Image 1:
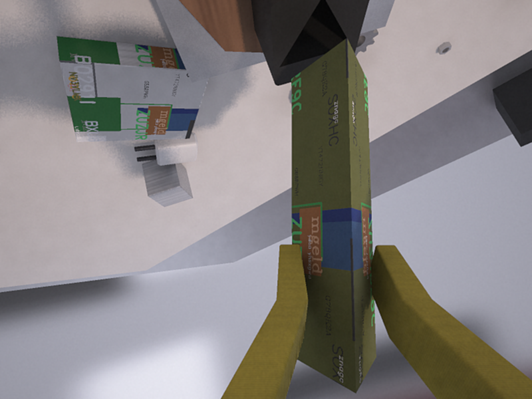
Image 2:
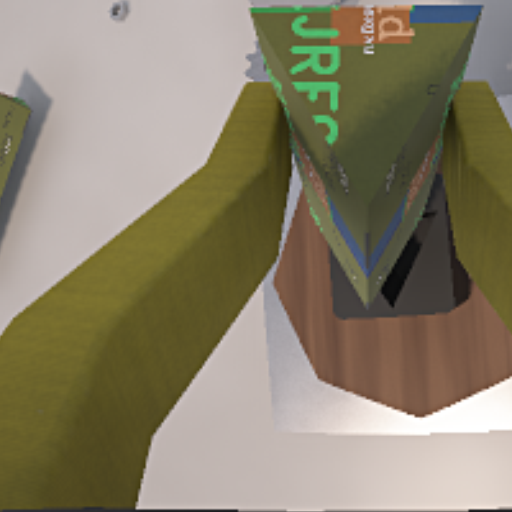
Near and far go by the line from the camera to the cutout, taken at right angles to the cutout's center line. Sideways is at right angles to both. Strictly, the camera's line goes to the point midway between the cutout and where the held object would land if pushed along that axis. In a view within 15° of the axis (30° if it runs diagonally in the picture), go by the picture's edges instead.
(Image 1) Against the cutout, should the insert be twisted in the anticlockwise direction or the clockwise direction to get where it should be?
anticlockwise

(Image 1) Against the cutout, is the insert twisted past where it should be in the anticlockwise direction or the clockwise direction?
clockwise

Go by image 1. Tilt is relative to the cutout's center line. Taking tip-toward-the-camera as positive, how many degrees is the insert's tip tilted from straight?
3.5 degrees

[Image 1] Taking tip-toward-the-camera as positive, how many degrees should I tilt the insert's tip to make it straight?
-3.5 degrees

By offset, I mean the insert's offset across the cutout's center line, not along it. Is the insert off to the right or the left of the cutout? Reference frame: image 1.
It's off to the right.

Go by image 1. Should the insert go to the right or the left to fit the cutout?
It should go to the left.

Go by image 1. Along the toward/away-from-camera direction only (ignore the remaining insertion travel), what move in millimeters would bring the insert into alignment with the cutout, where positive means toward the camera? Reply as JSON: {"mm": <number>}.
{"mm": 1.6}

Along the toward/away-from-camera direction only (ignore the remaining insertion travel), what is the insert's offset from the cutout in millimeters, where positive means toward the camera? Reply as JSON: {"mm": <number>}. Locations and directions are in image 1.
{"mm": -1.6}

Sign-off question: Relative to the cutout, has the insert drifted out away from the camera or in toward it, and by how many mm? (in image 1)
Out away from the camera, 1.6 mm

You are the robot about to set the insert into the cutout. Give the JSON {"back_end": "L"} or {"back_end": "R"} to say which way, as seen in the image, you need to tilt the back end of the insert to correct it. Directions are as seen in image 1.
{"back_end": "R"}

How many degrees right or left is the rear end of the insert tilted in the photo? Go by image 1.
20.6° left.
